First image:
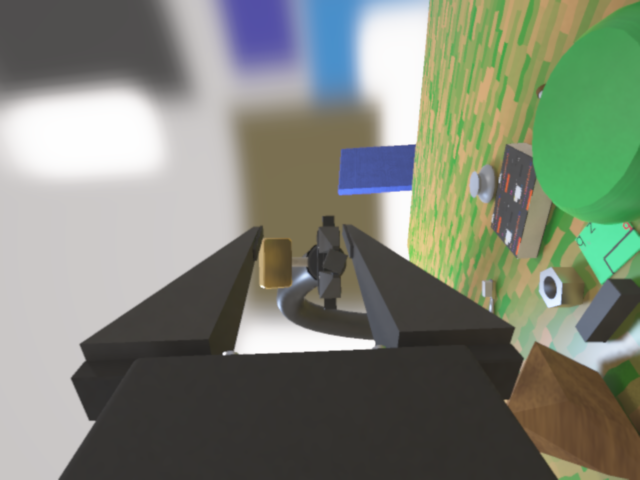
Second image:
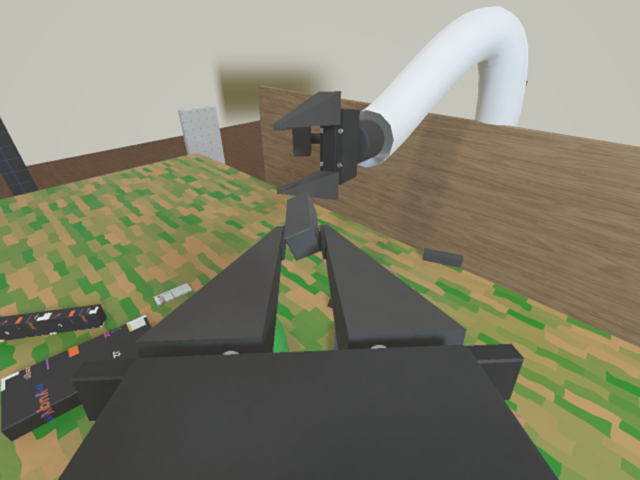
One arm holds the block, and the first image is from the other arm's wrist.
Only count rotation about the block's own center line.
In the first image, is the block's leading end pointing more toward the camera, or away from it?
Toward

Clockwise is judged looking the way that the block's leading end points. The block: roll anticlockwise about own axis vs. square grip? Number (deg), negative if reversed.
23

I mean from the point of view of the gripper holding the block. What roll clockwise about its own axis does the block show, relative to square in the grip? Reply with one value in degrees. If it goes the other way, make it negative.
-23

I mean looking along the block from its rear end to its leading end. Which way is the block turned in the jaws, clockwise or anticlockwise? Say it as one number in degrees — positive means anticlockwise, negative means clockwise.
23
